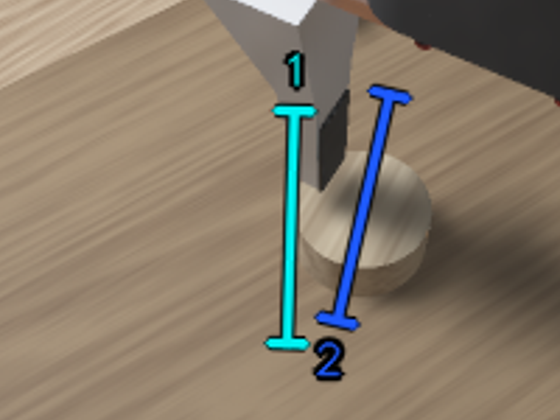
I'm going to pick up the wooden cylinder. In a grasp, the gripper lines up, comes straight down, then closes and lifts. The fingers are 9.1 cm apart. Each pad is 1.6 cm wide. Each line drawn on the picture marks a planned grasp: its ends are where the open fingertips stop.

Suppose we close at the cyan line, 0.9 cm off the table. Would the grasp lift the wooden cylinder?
No
